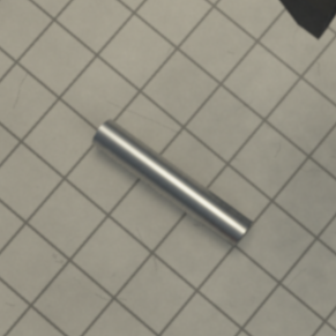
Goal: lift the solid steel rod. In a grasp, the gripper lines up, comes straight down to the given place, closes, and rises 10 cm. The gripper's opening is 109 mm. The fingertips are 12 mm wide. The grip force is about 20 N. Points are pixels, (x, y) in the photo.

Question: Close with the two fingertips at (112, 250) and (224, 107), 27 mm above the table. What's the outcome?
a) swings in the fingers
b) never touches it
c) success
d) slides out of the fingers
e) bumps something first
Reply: b
